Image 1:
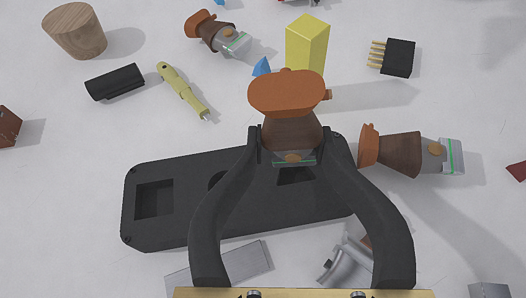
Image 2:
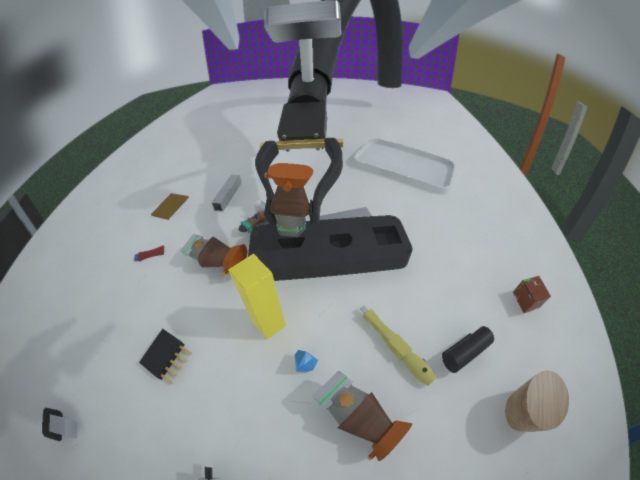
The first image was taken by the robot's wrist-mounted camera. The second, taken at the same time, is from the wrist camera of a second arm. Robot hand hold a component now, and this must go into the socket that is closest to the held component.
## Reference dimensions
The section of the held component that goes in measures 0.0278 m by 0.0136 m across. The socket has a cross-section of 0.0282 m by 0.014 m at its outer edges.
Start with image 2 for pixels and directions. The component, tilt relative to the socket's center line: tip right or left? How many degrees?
left, 5°
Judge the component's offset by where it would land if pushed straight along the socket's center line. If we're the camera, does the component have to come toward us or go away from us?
away from us
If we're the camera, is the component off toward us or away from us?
toward us
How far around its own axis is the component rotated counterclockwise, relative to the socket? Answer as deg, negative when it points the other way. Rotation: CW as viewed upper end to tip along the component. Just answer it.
-10
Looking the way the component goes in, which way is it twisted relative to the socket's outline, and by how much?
Clockwise, 10°
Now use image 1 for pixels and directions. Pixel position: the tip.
(294, 157)
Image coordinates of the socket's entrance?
(294, 173)
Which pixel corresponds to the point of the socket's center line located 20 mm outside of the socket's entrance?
(295, 159)
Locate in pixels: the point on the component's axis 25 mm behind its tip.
(291, 137)
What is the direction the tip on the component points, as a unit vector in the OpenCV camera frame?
[0.15, 0.49, 0.86]
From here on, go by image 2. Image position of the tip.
(290, 231)
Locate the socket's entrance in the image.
(291, 242)
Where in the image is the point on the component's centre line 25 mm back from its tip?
(290, 211)
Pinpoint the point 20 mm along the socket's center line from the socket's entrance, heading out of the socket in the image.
(289, 228)
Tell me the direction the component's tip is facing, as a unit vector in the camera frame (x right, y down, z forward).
[-0.08, 0.70, 0.71]
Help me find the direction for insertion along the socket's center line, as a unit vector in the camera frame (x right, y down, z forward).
[0.01, 0.69, 0.72]
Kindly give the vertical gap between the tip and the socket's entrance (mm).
18.1 mm
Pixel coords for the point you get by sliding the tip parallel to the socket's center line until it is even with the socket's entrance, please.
(291, 244)
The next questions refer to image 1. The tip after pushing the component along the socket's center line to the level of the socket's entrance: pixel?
(293, 170)
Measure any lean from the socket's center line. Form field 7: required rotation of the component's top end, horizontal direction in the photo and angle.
Right, 5°
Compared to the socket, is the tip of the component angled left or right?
Right.
